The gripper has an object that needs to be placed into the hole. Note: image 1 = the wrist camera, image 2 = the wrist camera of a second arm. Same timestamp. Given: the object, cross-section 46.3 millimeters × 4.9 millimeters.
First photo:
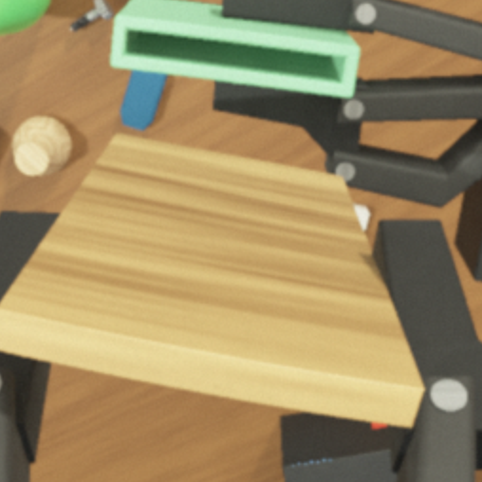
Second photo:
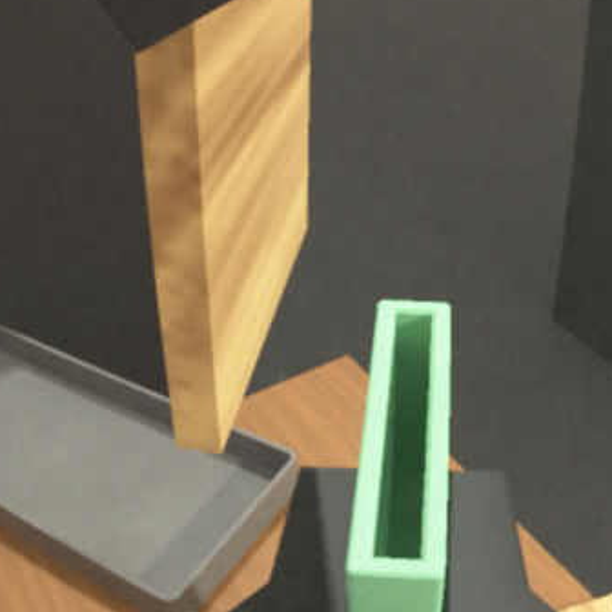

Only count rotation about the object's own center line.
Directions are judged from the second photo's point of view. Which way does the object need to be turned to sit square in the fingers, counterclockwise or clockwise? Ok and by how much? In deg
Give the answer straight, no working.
counterclockwise, 10 deg
